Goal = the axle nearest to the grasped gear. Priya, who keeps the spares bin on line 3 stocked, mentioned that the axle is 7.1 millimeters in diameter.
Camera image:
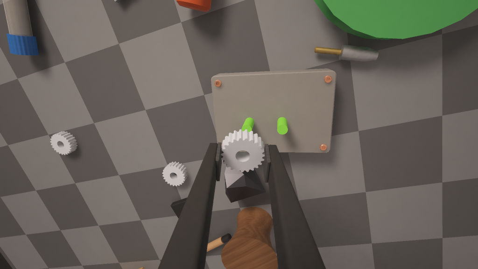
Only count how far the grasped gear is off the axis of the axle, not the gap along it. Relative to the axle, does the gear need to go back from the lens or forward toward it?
Back from the lens, 4.6 mm.

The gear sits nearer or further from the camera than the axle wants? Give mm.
Nearer, 4.6 mm.

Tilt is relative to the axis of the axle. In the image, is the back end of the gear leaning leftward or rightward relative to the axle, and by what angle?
Rightward, 12°

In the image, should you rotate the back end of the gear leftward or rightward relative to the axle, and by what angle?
Leftward, 12°

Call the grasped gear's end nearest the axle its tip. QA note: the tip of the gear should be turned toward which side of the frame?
Right

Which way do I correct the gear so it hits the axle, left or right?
left

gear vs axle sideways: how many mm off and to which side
1.5 mm, right

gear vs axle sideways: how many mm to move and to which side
1.5 mm, left

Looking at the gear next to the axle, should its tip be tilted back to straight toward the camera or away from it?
Its tip should be tilted back away from the camera.
